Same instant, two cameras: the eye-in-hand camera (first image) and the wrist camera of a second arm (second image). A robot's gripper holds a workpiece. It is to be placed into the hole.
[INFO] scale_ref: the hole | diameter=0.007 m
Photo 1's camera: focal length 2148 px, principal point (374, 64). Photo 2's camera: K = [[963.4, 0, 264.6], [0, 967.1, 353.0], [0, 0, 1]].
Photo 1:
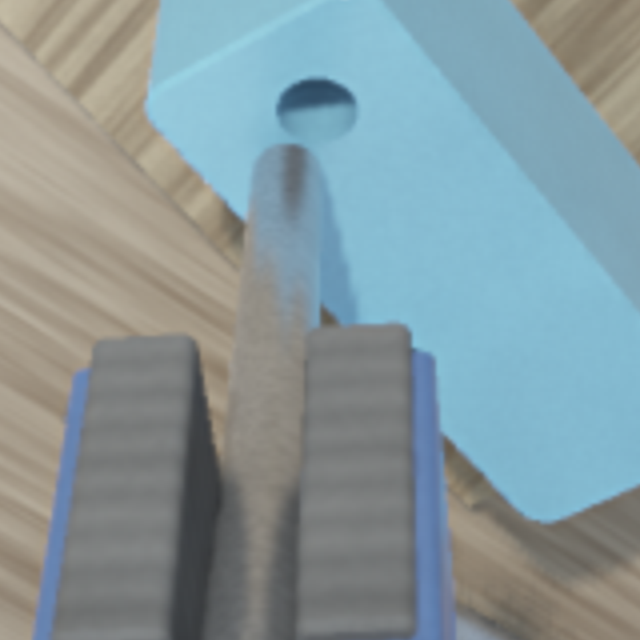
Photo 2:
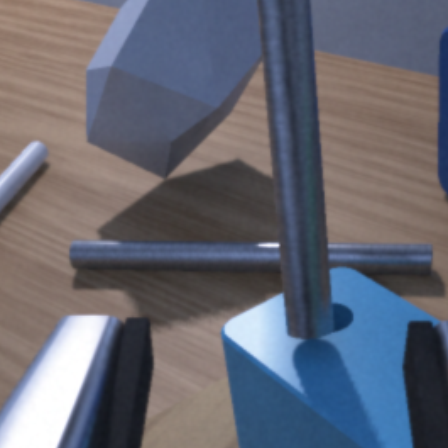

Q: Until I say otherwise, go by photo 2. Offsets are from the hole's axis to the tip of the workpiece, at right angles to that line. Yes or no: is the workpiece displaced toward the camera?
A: Yes
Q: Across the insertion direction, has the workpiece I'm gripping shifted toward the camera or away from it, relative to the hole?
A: It has shifted toward the camera.
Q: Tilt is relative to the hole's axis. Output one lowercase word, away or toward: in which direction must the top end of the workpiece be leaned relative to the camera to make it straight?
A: toward
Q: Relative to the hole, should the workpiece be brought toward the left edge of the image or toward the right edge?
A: It should be brought toward the right edge.
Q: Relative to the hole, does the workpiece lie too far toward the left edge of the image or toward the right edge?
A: It lies too far toward the left edge.
